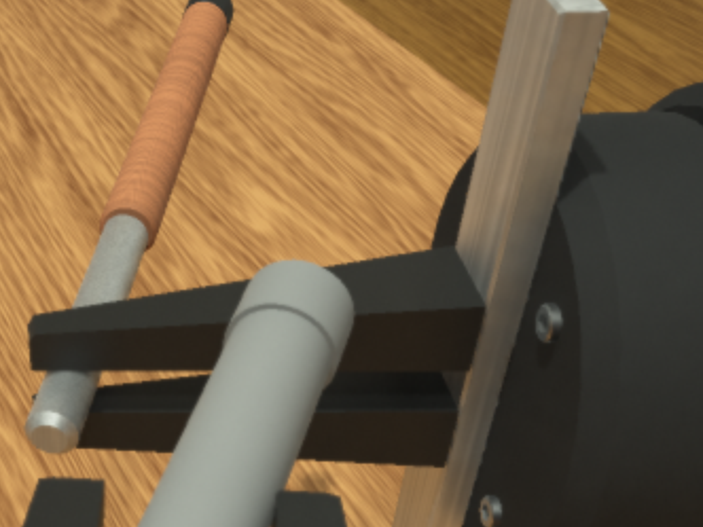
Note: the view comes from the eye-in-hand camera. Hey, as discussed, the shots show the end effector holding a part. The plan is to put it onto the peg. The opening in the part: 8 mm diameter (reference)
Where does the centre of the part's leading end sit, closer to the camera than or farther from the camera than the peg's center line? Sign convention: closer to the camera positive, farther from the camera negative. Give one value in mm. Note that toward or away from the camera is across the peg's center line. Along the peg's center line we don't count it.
32
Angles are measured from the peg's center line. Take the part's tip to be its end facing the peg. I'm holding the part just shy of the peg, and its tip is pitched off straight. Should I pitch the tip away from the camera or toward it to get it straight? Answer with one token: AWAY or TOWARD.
AWAY
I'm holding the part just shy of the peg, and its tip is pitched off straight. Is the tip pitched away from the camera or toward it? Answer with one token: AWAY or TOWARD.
TOWARD
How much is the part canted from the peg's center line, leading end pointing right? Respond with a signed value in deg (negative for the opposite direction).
7.8
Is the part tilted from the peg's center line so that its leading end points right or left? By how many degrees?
7.8° right
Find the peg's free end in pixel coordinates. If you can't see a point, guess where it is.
x=49, y=439
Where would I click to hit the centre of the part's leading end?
x=299, y=307
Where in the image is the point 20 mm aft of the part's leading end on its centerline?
x=253, y=415
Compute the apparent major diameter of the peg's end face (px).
37
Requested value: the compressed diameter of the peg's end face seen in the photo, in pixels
27
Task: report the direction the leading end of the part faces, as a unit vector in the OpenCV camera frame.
[0.30, -0.68, 0.67]
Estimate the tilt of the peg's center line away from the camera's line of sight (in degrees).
43.4
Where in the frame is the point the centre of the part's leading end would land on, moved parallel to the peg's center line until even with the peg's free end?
x=301, y=298
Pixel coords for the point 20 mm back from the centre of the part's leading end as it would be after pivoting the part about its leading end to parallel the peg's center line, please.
x=280, y=417
